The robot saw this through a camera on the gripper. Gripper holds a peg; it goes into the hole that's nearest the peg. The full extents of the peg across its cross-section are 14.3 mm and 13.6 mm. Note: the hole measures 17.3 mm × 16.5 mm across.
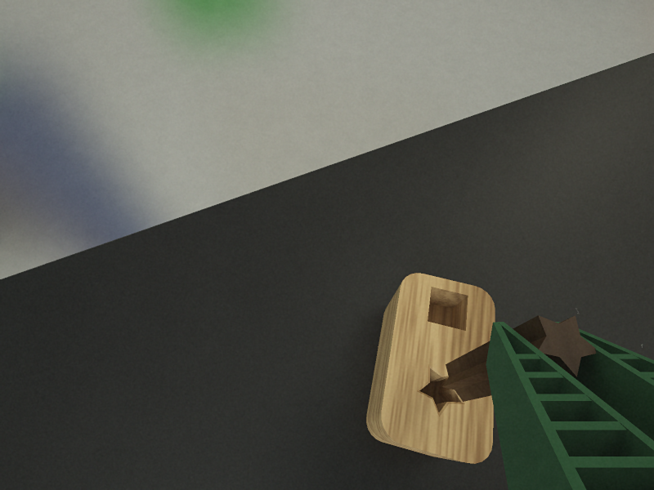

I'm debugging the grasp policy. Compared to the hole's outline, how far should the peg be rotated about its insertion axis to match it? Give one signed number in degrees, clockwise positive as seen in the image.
14°
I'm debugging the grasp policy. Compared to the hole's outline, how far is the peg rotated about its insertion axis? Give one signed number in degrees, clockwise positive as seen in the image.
-14°
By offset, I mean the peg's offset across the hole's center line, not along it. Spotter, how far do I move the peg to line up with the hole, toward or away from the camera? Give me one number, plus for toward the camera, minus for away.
+4.3 mm
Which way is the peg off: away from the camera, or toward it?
away
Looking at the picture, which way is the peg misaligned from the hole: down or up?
Up
